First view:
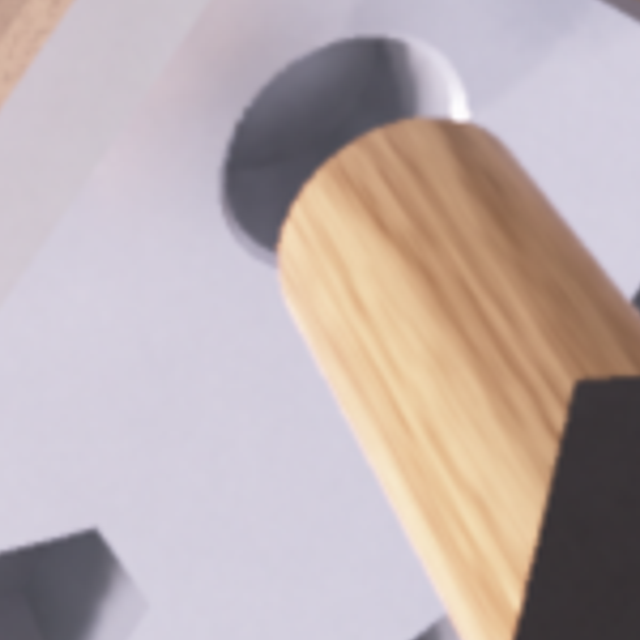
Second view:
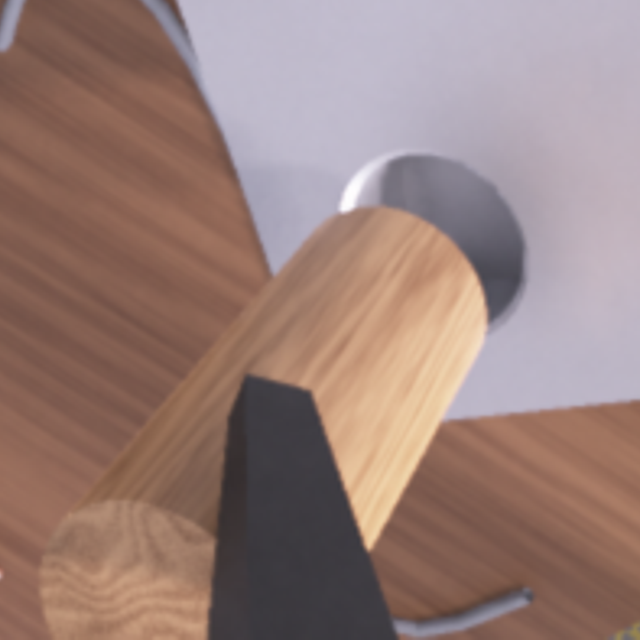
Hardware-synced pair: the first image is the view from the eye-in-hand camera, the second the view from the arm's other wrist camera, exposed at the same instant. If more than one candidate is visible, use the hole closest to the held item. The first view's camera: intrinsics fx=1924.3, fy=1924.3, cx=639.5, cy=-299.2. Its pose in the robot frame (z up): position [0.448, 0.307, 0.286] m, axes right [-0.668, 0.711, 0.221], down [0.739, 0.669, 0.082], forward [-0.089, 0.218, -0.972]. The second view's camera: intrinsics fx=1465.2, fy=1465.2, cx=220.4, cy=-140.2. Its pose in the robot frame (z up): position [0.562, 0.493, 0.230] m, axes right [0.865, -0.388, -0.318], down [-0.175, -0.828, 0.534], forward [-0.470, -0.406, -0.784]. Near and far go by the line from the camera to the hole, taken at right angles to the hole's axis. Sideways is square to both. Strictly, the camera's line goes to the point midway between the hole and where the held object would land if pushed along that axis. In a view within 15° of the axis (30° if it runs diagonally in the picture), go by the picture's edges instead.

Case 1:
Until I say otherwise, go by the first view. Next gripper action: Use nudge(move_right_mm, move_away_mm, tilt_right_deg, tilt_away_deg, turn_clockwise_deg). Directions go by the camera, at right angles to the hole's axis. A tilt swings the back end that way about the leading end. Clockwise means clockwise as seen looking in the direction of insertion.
nudge(0.7, 0.7, 4, 4, 0)
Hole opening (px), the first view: (347, 153)
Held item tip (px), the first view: (406, 234)
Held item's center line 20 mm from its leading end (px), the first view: (488, 360)
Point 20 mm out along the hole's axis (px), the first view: (436, 259)
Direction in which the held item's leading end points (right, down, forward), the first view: [-0.45, -0.31, 0.84]
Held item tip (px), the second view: (388, 298)
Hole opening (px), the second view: (430, 246)
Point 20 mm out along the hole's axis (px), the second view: (368, 307)
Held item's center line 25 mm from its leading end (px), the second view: (313, 406)
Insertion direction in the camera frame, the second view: [0.50, -0.15, 0.85]
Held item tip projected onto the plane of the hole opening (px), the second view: (435, 252)
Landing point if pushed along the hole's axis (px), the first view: (338, 153)
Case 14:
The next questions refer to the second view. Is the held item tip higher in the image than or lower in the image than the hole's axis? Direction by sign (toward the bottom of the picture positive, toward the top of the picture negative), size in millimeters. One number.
+0.9
